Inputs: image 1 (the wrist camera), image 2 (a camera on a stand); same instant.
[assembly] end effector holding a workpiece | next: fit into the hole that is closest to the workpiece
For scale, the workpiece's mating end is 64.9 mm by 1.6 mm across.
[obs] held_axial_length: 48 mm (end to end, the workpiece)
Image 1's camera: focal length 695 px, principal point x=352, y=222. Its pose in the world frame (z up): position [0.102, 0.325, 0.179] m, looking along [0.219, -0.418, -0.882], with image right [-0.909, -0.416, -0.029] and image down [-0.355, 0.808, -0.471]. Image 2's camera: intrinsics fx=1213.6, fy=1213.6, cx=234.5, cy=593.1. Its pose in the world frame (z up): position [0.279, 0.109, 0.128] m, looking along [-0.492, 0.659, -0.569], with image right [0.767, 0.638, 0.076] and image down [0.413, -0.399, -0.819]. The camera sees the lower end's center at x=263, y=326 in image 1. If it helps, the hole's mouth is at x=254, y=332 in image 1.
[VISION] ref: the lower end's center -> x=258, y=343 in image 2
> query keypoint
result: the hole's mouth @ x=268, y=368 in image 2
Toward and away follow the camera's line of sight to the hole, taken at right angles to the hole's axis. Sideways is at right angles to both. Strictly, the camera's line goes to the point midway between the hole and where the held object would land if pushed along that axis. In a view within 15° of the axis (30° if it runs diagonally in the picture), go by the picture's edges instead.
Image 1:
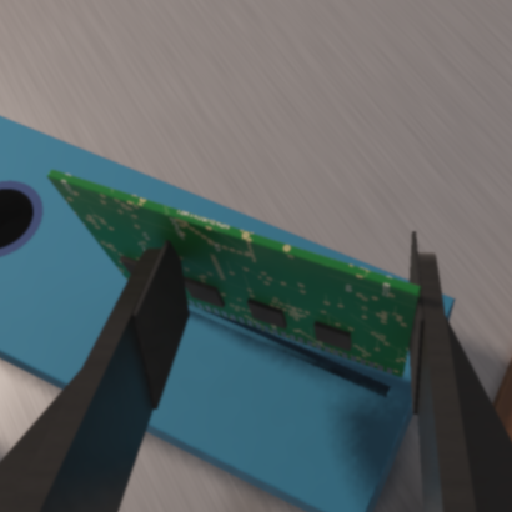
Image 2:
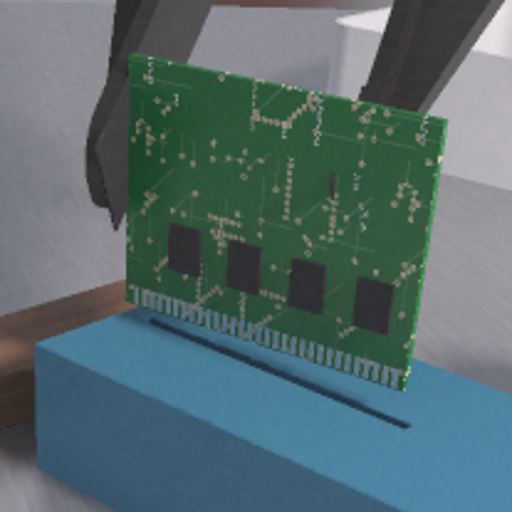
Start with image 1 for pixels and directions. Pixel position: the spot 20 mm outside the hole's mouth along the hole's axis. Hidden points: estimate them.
x=239, y=299
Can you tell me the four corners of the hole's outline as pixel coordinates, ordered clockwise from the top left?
x=136, y=274, x=389, y=385, x=384, y=396, x=130, y=283
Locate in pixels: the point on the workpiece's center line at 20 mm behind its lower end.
x=250, y=292
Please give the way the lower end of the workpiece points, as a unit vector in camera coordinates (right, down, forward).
[0.01, 0.46, 0.89]
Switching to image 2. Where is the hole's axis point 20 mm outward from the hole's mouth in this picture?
x=278, y=269
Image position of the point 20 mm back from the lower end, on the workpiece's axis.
x=265, y=241
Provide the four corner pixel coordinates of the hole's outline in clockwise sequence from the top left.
x=142, y=320, x=150, y=316, x=411, y=423, x=403, y=428
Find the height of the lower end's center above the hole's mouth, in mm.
4.7 mm
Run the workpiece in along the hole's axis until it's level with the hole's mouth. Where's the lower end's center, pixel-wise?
x=255, y=365
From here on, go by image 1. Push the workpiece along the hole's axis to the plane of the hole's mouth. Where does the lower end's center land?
x=265, y=333
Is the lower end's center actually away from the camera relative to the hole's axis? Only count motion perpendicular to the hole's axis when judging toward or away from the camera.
No
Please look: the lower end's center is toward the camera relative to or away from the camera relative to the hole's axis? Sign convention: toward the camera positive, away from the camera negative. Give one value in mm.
1.4
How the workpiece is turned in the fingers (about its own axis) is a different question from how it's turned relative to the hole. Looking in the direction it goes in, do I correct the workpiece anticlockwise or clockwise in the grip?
anticlockwise
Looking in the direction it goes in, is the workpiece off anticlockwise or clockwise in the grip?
clockwise
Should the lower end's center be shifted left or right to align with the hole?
Left
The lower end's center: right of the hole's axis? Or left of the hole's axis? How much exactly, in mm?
Right, 2.2 mm
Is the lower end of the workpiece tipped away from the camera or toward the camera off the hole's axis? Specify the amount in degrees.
Away, 1°
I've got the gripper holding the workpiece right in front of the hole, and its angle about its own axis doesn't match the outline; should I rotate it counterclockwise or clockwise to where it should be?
Rotate it 5° clockwise.
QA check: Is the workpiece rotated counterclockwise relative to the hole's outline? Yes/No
Yes
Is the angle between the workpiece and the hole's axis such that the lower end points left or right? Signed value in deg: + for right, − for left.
-1
